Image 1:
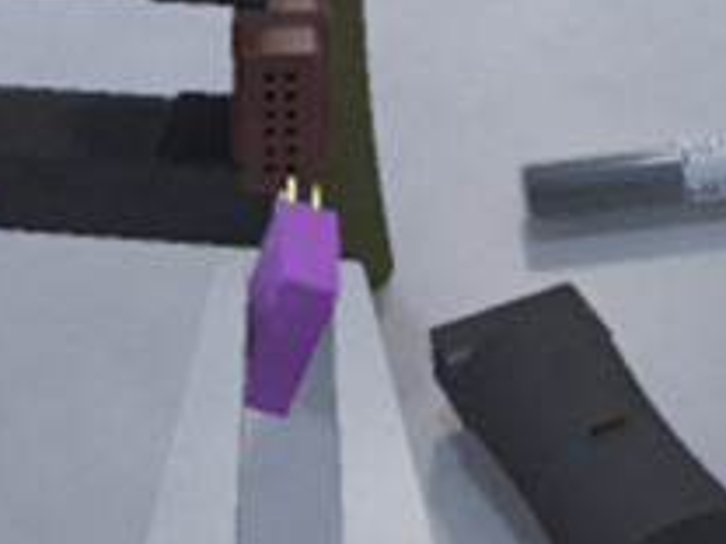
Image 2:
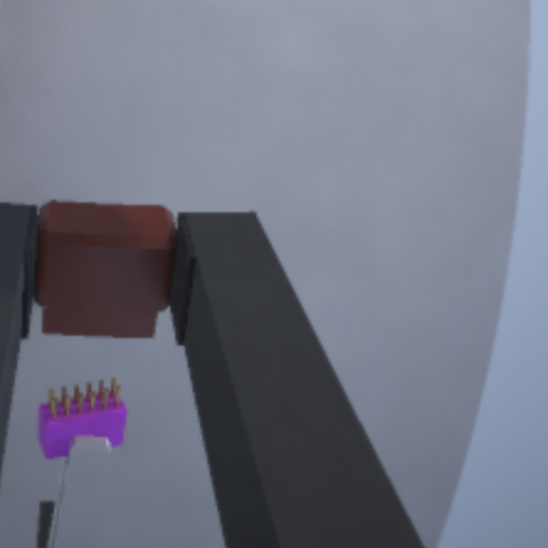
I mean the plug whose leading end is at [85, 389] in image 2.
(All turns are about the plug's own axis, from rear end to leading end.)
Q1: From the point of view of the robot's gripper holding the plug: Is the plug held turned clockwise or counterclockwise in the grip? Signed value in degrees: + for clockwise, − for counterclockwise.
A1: 19
